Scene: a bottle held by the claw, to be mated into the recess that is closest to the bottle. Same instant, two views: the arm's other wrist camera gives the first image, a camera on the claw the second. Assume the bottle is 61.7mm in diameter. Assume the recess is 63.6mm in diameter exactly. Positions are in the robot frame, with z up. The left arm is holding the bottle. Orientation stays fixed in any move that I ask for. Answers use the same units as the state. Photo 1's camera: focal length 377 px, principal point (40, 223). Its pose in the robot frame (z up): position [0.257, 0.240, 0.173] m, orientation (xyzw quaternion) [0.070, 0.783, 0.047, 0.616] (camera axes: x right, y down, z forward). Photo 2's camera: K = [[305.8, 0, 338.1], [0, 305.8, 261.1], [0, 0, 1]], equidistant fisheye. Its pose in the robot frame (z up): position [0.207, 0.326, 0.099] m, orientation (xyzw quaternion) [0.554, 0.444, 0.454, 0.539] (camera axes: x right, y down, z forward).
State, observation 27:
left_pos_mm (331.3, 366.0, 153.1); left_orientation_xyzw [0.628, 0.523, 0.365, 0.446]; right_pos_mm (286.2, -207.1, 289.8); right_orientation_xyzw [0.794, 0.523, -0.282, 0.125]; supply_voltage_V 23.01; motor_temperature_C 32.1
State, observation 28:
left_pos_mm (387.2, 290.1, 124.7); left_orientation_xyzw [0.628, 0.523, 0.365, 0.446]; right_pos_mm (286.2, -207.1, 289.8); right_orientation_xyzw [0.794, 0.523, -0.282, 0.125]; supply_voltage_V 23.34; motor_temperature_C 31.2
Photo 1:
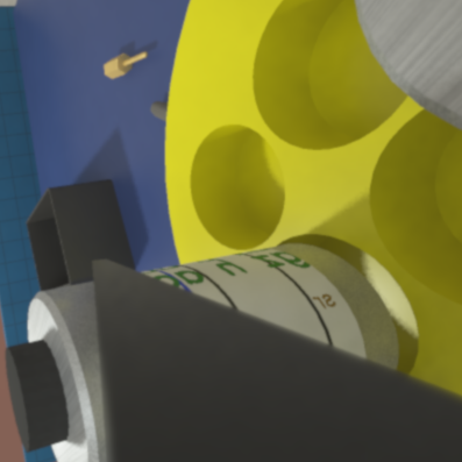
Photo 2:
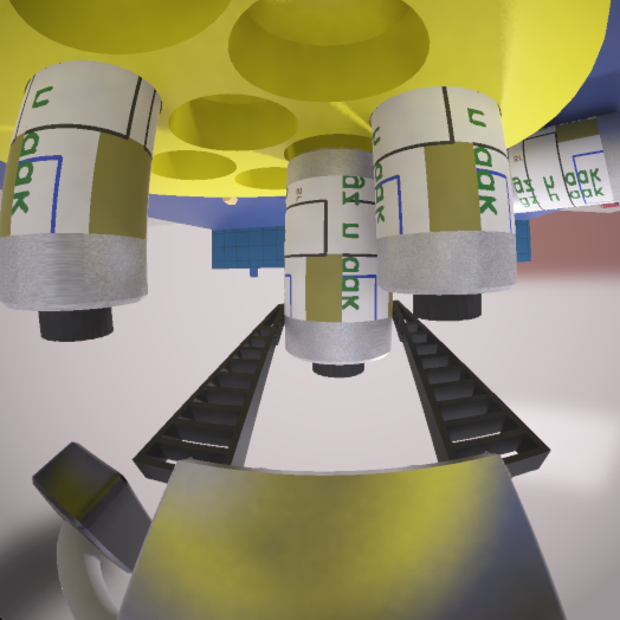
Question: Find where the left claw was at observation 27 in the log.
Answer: (331.3, 366.0, 153.1)
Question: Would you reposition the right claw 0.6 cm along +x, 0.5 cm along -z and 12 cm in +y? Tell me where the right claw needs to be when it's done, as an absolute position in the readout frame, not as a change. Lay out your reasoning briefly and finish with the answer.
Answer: Now at (286.2, -207.1, 289.8)
Move by (6.0, 120.0, -5.0)
x: 286.2 + 6.0 = 292.2
y: -207.1 + 120.0 = -87.1
z: 289.8 - 5.0 = 284.8
Answer: (292.2, -87.1, 284.8)
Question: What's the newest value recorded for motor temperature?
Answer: 31.2 C
